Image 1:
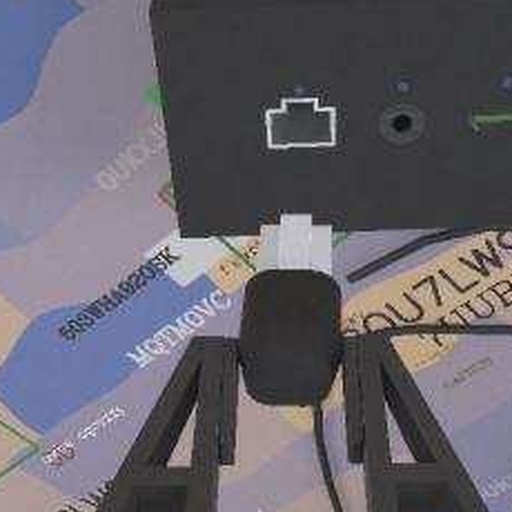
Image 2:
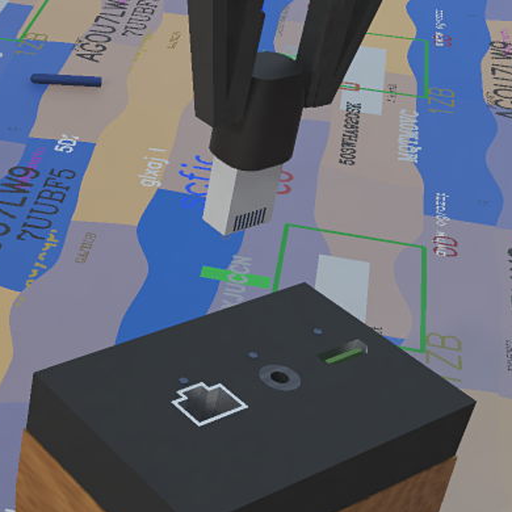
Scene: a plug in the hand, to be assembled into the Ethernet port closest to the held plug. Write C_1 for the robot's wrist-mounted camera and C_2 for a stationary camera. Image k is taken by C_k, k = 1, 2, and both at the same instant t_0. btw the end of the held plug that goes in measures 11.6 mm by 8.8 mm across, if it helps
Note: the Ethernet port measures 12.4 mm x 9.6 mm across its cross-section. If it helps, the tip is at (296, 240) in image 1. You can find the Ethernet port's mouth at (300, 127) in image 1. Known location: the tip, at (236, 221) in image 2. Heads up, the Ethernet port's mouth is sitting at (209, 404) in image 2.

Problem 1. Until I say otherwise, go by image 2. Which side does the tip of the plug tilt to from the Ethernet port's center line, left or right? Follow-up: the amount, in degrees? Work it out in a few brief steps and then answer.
Tip at (236, 221)
30 mm back along its center line: (264, 79)
If it were straight, that would be at (269, 77)
The difference has a component of 3.8 px left
At about 5.66 px/mm, that's 3.8 / 5.66 = 0.7 mm
Its rear end leans asin(0.7 / 30) = 1° that way, so its tip points right
Answer: 1° right
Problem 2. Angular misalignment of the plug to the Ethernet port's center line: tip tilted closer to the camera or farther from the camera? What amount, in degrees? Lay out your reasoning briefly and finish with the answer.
If it were straight, the plug would be seen about 62° from end-on
It's seen about 59° from end-on
Its rear end leans 62 - 59 = 3° closer to the camera, so its tip points farther from the camera
Answer: 3° farther
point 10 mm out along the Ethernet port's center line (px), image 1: (301, 152)
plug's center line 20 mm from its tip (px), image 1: (291, 320)
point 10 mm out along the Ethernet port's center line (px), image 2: (218, 367)
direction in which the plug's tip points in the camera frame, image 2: [-0.05, 0.81, 0.59]
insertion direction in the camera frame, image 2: [-0.08, 0.83, 0.56]
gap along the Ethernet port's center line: 44.0 mm
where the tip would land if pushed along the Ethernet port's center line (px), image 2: (195, 397)
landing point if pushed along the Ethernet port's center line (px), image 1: (294, 114)
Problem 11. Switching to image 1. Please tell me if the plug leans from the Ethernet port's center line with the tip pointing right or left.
right
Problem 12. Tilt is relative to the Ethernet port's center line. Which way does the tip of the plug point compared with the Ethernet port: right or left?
Right
